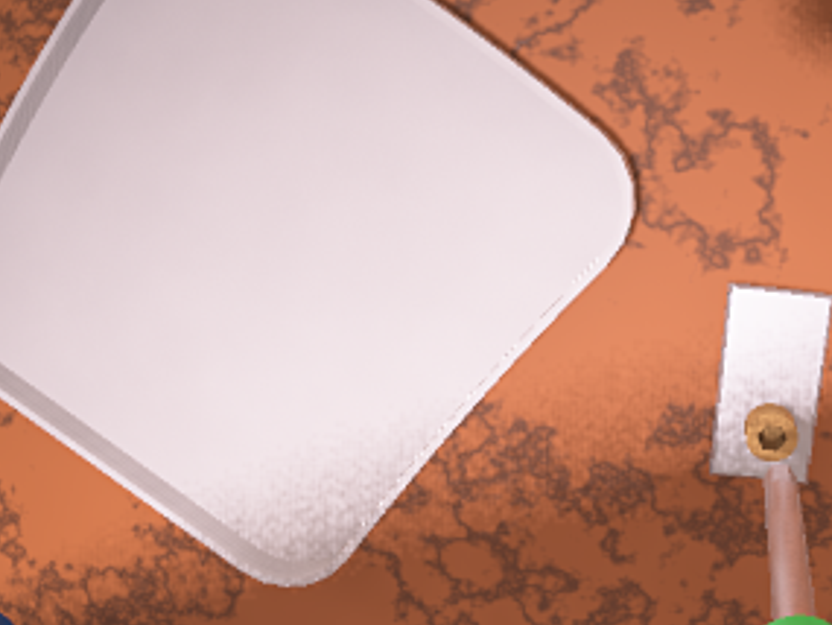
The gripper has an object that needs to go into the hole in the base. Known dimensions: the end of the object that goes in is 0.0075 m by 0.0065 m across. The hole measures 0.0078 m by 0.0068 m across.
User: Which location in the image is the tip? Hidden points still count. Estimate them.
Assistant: [779, 477]
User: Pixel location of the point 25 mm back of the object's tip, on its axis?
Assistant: [784, 523]
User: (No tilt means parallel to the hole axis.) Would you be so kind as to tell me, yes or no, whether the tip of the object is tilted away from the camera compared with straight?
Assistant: No
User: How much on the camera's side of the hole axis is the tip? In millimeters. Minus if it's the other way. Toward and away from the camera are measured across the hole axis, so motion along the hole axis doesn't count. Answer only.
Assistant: 0
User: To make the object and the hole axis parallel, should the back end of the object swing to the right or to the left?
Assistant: Right
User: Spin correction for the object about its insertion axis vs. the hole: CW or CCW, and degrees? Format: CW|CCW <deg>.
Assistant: CW 9
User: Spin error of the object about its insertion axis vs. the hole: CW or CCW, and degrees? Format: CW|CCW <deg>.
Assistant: CCW 9
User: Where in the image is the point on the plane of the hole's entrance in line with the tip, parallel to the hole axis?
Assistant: [771, 437]
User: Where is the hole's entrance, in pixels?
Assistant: [772, 437]
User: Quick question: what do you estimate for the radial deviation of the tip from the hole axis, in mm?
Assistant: 0
